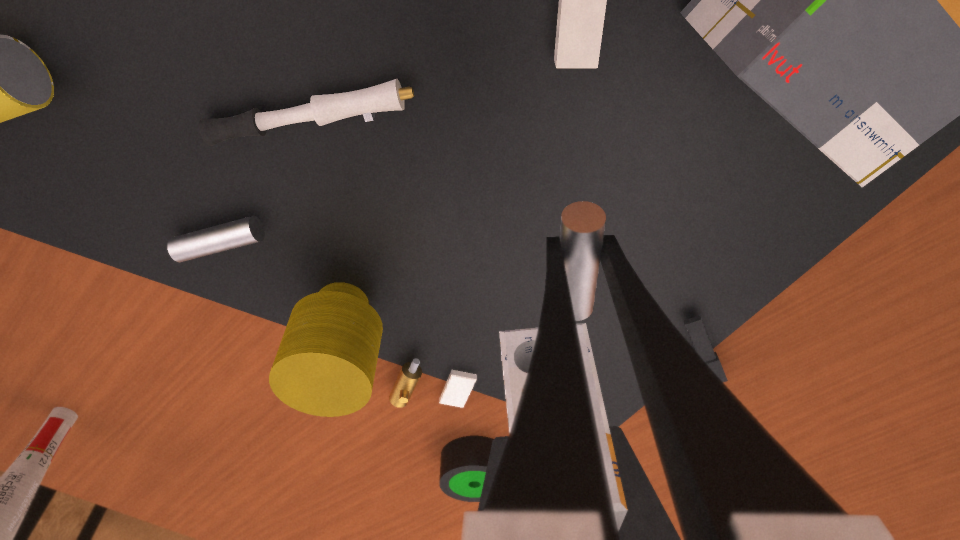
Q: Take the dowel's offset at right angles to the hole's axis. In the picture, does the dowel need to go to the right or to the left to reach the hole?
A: It needs to go to the left.
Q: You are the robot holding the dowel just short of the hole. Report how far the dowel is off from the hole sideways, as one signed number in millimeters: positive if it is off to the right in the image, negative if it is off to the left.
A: +12.4 mm
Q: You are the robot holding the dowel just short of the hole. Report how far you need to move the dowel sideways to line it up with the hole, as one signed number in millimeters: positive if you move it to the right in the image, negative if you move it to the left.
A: -12.4 mm
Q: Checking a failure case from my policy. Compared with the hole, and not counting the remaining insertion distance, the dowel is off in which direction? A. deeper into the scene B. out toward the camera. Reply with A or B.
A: A
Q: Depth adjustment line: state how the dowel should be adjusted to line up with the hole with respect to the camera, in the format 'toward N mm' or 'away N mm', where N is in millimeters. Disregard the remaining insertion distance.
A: toward 19.4 mm
